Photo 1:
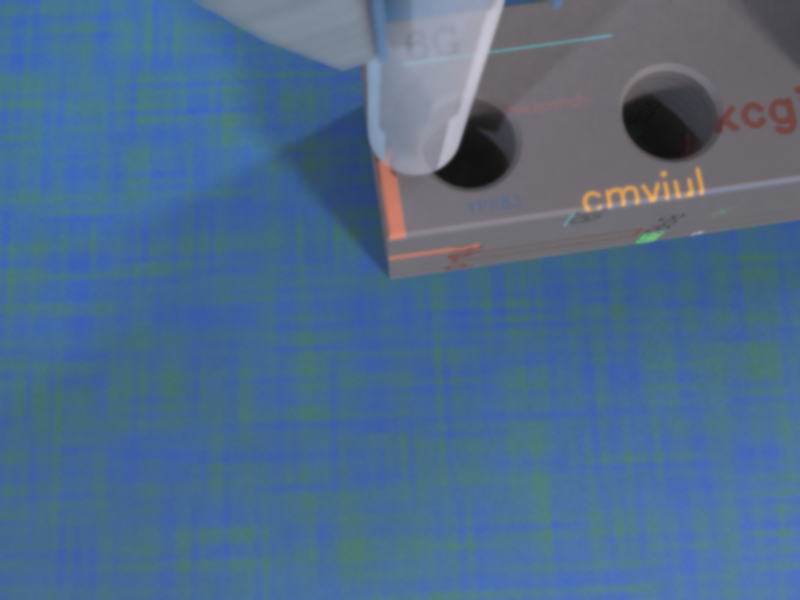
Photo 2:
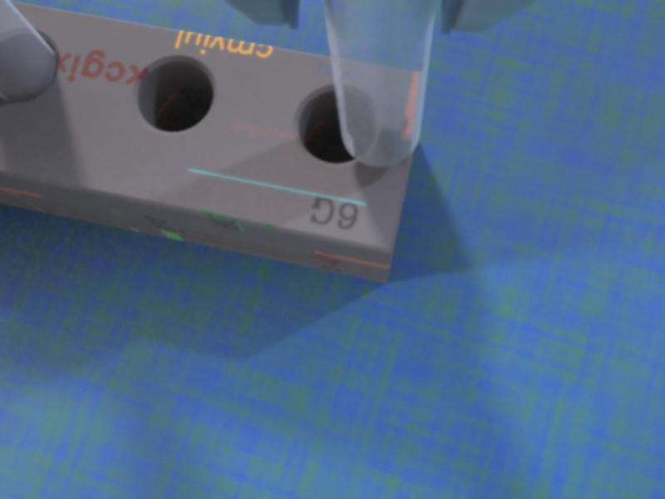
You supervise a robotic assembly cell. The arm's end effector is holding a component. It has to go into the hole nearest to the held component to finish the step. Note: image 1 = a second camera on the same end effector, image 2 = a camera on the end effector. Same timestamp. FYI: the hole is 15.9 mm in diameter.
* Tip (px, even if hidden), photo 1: [414, 132]
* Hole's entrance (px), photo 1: [469, 140]
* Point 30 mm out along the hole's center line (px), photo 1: [489, 55]
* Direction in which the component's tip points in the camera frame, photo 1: [-0.04, 0.15, 0.99]
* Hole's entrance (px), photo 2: [337, 124]
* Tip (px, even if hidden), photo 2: [380, 132]
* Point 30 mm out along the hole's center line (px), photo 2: [329, 47]
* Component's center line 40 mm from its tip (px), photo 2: [379, 8]
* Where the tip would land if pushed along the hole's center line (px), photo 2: [380, 139]
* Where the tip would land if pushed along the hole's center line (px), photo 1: [413, 140]
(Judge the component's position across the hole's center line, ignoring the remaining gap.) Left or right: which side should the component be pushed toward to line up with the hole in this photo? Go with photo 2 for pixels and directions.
left
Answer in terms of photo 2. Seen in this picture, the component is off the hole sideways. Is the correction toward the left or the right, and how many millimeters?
Toward the left, 9 mm
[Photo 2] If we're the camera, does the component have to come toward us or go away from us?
away from us
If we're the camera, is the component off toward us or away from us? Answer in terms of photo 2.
toward us
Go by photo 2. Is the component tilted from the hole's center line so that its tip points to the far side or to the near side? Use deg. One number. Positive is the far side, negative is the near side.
-2
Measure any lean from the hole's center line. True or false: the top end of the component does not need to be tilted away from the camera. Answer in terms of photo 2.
True
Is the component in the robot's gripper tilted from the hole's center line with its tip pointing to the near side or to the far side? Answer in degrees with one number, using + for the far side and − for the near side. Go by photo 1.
+1
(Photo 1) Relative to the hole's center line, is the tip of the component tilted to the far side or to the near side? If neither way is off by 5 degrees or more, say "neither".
neither
